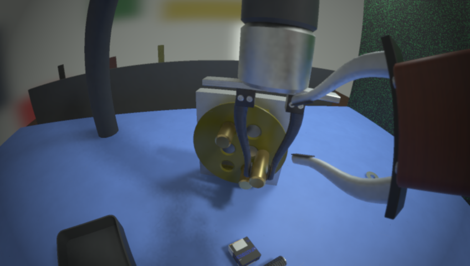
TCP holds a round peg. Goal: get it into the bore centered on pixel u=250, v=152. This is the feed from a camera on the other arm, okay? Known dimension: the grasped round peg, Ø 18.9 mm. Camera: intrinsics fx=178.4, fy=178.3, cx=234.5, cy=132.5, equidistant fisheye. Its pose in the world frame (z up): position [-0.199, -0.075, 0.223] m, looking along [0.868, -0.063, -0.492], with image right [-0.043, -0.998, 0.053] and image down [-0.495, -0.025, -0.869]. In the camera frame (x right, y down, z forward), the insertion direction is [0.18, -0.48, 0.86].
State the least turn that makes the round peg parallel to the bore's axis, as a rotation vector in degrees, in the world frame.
[0, 0, 3]
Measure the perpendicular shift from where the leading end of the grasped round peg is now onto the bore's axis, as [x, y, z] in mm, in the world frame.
[3.8, 16.8, 0.2]
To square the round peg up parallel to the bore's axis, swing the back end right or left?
Right
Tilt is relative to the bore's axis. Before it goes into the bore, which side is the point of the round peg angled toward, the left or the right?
It's angled toward the right.
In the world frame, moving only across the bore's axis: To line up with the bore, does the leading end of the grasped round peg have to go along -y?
No
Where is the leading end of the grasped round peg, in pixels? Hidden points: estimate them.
(262,154)
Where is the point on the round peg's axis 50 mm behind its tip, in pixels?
(257,179)
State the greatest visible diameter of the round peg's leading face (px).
11 px
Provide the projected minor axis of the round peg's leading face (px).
9 px
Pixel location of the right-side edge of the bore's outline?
(257,152)
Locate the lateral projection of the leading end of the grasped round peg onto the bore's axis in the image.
(250,152)
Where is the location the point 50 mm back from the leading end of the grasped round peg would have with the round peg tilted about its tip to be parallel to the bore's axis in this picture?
(260,179)
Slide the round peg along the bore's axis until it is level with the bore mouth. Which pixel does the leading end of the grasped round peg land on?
(262,153)
